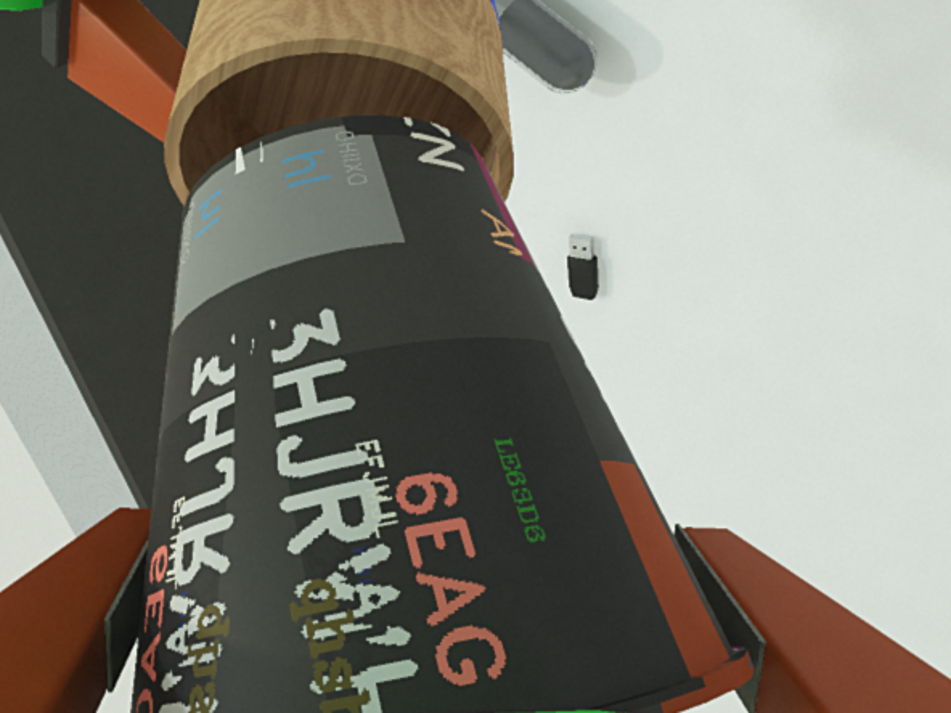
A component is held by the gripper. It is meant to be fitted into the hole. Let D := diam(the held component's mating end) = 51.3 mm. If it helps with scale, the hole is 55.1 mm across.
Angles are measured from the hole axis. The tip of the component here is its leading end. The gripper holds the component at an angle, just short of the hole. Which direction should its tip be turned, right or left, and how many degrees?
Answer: Right, 12.6 degrees
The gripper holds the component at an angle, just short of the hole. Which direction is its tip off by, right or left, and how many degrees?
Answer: Left, 12.6 degrees
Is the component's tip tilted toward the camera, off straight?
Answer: Yes.
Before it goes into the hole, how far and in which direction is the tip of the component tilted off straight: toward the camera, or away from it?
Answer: 7.9° toward the camera
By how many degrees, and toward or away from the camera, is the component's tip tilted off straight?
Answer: 7.9 degrees, toward the camera.
